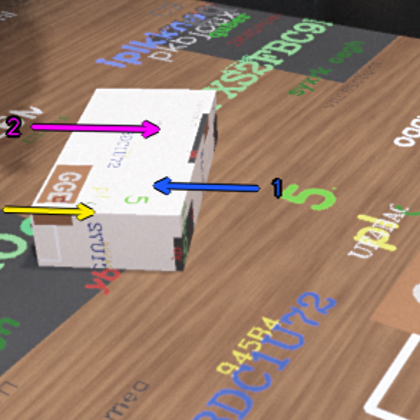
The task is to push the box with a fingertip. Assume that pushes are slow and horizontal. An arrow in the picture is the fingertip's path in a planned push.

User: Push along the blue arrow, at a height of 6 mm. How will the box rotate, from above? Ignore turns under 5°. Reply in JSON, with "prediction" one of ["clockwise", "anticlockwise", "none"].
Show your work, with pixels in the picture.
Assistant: The push goes from (257, 188) to (156, 185).
In the picture, it goes mostly left.
The center of mass is at (135, 169). Projected to the push's height, it's at (136, 183).
The push's line passes through the center of mass.
Pushing left, through the center of mass, slides it with almost no turn.
Answer: {"prediction": "none"}
